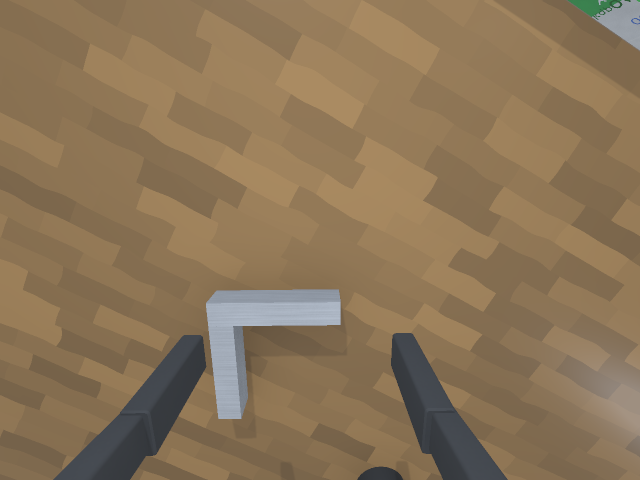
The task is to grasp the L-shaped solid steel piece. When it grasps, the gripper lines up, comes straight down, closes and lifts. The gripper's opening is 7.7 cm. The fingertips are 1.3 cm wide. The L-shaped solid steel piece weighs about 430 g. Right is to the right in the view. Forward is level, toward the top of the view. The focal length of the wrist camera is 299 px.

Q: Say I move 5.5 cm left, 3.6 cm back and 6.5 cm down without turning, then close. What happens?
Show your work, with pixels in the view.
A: Open fingertips: [162, 341] and [280, 340]
Their height above the table: 2.5 cm
Way in: clear.
Between the pads: nothing. They close 0.4 cm short of it.
Answer: The fingers miss it, and close on air.

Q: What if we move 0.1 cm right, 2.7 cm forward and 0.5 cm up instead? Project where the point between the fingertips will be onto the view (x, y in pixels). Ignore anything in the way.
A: [299, 294]
